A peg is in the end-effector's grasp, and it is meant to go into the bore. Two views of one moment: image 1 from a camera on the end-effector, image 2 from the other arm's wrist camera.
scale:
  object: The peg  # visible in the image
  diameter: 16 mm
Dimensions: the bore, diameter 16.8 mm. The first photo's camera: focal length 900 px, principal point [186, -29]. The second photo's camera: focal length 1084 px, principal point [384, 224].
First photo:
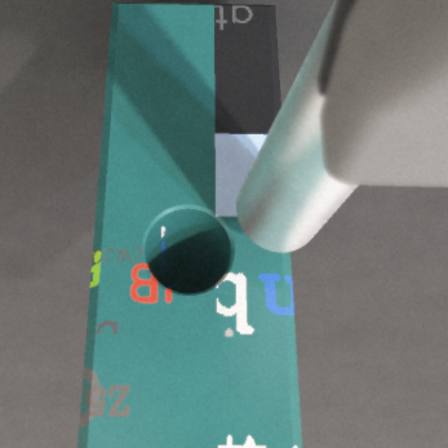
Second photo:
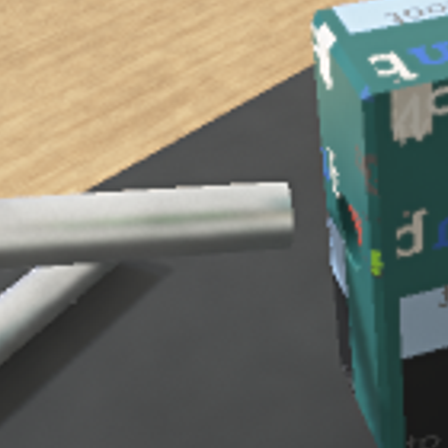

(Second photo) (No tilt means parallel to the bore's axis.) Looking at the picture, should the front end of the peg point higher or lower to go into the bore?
higher
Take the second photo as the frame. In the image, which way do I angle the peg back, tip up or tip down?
Tip up
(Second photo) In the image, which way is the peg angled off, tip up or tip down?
Tip down
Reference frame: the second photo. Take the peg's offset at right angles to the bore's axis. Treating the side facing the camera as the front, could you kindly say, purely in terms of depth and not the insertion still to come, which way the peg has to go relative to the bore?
Toward the front
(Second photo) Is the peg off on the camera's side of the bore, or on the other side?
the other side
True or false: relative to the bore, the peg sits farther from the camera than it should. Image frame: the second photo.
True
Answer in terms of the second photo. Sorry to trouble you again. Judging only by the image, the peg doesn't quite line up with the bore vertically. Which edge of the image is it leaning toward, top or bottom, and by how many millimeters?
Top, 7.0 mm
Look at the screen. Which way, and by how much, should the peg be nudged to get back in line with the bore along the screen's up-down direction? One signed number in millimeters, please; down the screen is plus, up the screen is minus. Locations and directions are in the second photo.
+7.0 mm
